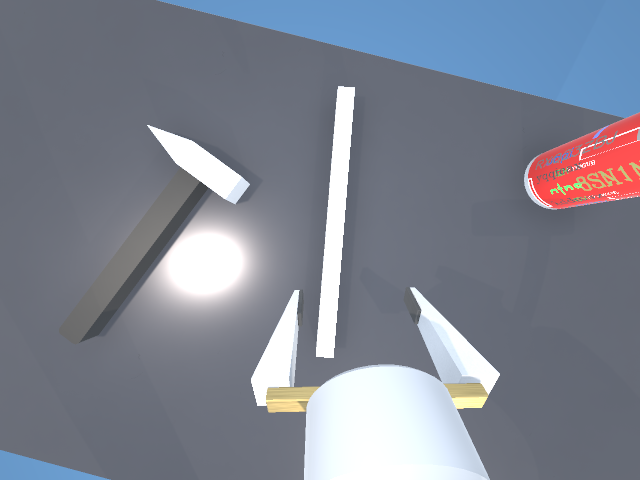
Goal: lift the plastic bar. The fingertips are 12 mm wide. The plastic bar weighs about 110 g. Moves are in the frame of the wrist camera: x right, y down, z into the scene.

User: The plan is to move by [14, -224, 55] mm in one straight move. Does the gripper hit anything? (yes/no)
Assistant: no

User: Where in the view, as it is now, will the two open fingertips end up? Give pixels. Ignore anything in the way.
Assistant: [323, 42] and [398, 40]
